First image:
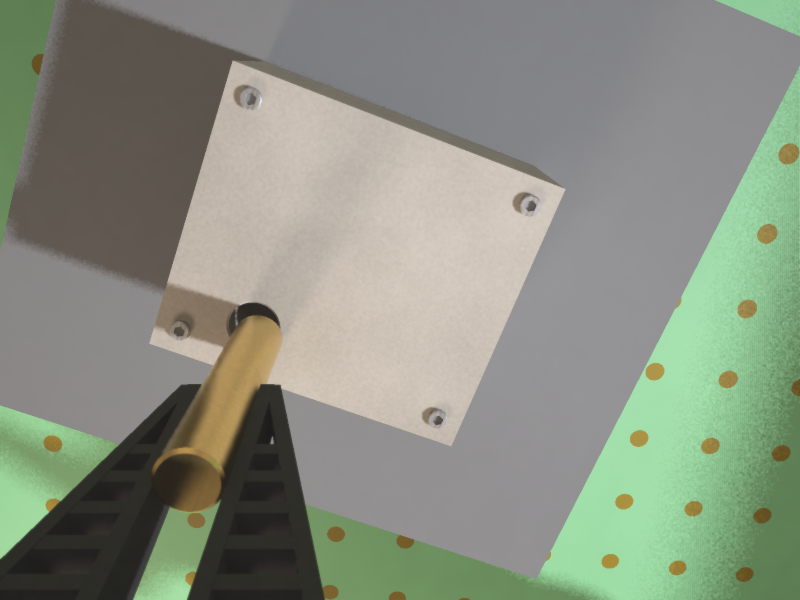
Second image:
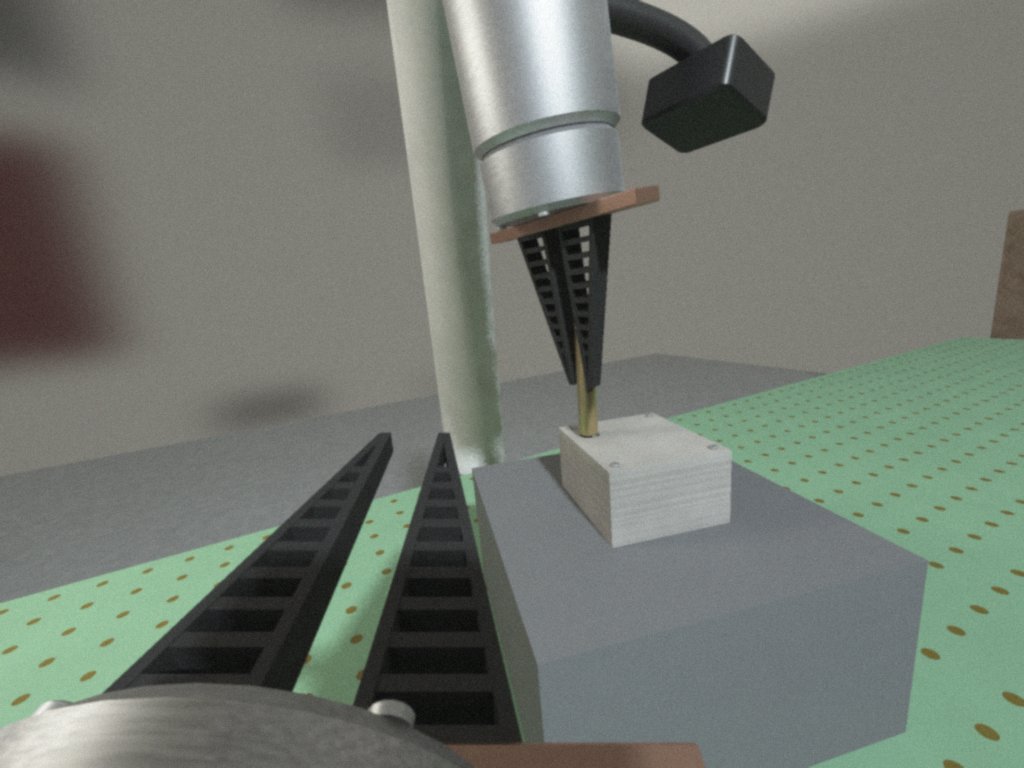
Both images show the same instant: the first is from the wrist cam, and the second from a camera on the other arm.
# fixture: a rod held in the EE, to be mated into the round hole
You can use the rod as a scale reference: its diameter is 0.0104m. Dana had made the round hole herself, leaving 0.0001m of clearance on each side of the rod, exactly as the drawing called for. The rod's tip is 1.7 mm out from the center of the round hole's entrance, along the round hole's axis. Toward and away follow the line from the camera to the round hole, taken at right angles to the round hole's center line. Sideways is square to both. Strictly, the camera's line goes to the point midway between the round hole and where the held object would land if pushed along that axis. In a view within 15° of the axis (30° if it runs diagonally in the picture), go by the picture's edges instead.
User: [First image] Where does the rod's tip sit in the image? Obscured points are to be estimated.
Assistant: (258, 337)

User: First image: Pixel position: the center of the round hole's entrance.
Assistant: (253, 326)

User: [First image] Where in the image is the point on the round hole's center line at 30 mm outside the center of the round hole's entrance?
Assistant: (221, 383)

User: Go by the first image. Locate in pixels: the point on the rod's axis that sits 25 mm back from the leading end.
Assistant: (234, 386)

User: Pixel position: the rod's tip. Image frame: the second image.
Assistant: (588, 432)

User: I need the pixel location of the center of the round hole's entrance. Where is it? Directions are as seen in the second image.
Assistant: (589, 434)

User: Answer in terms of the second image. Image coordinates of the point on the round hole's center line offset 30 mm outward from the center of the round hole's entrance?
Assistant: (586, 382)

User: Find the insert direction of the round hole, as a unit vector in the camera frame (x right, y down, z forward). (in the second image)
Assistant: [0.09, 0.97, 0.21]

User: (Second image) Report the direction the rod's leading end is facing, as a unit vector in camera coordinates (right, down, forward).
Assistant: [0.08, 0.97, 0.22]

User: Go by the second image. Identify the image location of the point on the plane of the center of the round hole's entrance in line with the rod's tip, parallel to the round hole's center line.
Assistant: (588, 435)

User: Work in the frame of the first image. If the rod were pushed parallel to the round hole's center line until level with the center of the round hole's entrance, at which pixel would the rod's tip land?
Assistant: (260, 334)

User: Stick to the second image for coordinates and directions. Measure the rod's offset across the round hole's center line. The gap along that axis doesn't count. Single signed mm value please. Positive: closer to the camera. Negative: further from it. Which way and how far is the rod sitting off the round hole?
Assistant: 2

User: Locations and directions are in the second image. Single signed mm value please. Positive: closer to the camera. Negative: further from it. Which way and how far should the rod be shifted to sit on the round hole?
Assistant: -2

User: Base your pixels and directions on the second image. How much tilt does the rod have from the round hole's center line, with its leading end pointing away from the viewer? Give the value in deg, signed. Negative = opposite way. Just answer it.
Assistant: 0.5

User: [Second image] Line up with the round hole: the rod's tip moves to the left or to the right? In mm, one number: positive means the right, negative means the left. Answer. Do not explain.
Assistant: 0

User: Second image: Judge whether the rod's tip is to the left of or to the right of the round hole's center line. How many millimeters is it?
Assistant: 0 mm

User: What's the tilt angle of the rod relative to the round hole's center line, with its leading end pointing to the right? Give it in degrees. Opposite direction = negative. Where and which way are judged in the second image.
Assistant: -0.3
